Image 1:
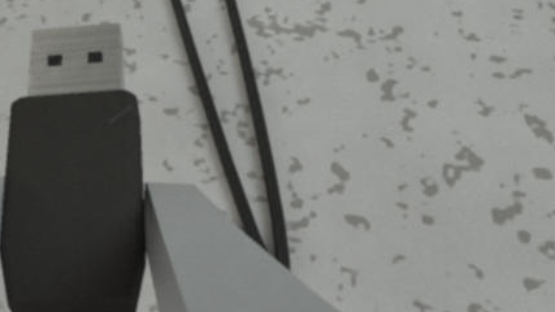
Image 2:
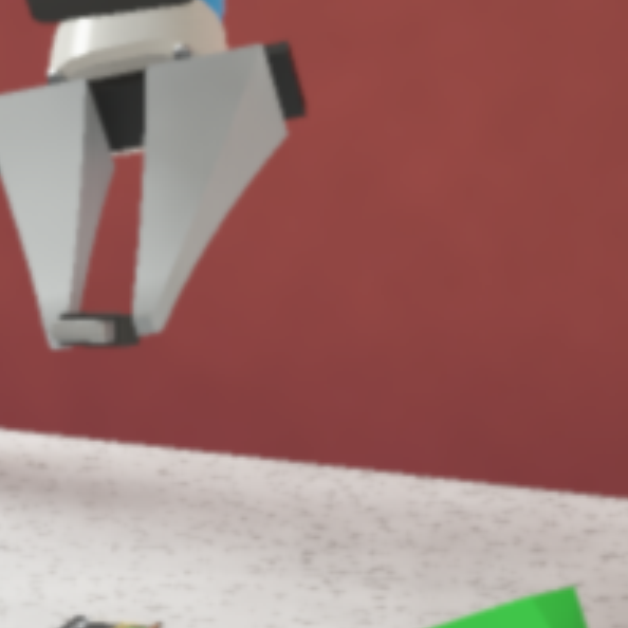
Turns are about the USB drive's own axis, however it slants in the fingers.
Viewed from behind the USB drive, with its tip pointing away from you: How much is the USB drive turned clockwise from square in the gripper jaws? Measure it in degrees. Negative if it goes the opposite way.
-12
